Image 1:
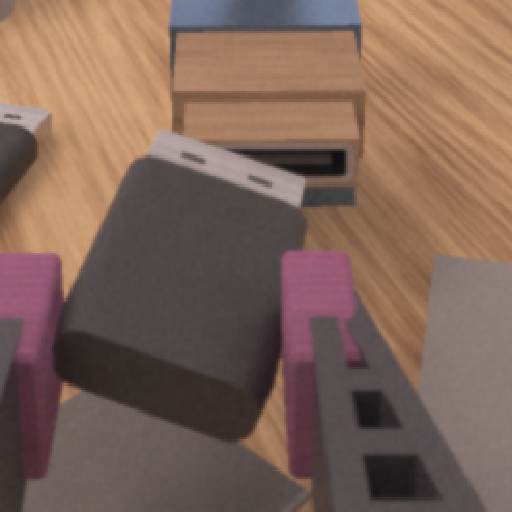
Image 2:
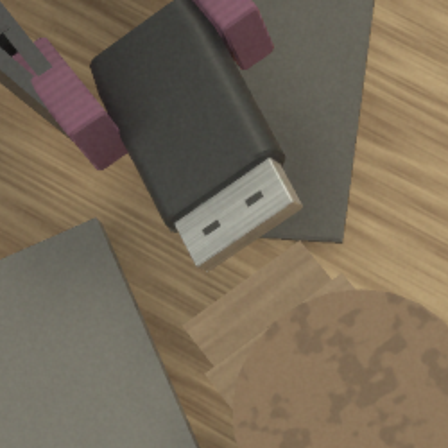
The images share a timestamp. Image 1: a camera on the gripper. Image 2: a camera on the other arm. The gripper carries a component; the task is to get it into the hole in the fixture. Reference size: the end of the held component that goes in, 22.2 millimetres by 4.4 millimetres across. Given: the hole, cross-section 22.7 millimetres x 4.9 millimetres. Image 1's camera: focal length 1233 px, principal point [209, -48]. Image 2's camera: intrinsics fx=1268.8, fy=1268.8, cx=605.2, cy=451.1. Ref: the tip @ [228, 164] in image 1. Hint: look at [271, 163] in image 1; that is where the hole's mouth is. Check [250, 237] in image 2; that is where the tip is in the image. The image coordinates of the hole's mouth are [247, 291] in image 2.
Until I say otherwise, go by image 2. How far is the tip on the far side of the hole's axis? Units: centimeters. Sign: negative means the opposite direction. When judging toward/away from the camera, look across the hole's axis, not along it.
-0.37

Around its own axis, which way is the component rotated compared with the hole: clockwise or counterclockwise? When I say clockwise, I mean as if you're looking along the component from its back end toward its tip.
clockwise

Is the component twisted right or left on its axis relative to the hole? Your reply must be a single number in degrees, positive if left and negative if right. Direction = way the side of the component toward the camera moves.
16

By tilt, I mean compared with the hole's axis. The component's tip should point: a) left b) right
b

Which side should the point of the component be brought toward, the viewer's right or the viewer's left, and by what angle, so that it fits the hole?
The viewer's right, 10°

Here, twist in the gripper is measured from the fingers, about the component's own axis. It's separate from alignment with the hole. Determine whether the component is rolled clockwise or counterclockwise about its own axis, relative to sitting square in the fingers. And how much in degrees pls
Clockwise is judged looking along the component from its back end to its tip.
clockwise, 16°
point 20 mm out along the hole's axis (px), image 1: [276, 245]
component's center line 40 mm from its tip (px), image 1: [166, 349]
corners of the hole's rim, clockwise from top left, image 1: [195, 149], [347, 148], [346, 176], [195, 177]
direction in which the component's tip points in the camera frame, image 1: [0.19, -0.37, 0.91]
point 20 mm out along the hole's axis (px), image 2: [185, 213]
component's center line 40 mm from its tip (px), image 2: [158, 64]
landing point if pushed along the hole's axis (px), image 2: [270, 262]
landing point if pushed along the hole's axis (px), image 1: [228, 141]

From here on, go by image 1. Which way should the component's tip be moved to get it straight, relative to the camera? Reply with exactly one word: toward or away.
toward
